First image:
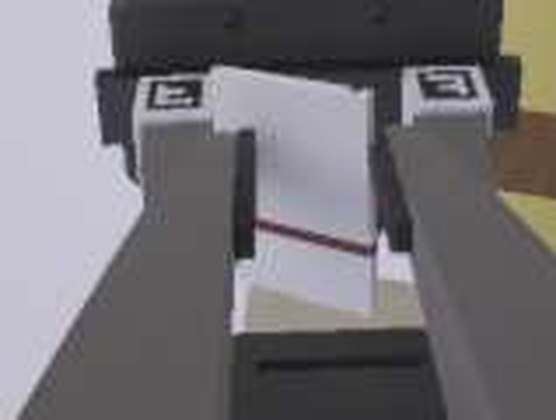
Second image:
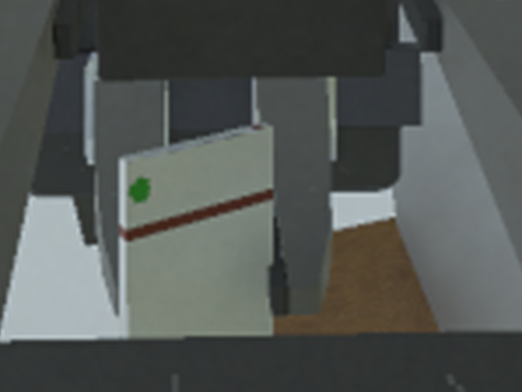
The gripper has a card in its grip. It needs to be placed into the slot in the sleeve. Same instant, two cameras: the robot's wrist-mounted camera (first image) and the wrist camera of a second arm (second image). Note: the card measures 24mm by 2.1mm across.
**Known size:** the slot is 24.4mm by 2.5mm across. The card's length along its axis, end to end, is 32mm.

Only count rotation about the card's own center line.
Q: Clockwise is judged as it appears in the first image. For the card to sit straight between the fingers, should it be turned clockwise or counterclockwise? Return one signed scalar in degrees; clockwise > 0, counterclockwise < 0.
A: -32
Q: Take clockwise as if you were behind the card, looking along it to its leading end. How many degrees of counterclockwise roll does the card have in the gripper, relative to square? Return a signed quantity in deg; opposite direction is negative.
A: -32
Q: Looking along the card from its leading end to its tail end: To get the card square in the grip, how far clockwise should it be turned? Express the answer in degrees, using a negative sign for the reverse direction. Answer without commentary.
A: 32
